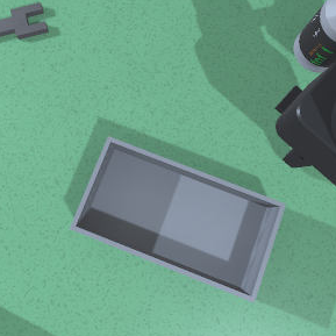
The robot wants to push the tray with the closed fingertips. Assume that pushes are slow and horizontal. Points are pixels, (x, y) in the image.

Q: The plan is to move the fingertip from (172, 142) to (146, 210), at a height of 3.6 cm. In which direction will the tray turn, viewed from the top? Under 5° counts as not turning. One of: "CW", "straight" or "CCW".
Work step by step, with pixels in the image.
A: In the image, it goes mostly down.
The center of mass is at (176, 216).
The push's line passes left of the center of mass.
Pushing down, left of the center of mass, turns it counterclockwise.
Answer: CCW
